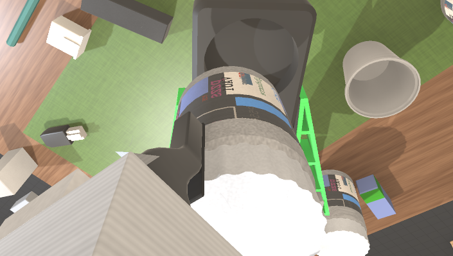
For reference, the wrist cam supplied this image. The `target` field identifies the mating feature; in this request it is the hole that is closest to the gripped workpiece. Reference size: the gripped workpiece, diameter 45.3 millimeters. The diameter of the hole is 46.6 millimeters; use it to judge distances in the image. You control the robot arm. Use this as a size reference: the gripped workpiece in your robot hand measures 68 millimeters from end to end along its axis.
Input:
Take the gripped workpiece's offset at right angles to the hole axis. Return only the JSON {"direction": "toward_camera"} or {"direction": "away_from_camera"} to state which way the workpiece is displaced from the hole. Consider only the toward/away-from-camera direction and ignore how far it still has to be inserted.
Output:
{"direction": "away_from_camera"}
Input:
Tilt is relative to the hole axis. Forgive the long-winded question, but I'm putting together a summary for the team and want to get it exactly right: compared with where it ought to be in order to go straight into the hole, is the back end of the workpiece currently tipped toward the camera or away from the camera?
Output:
Toward
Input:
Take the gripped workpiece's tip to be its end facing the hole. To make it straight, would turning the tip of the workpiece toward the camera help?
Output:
Yes
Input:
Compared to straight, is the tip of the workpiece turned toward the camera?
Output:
No
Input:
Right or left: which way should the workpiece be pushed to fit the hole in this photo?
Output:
It should be pushed to the right.
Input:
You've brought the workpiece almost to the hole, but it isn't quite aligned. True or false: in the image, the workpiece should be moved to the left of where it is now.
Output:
False
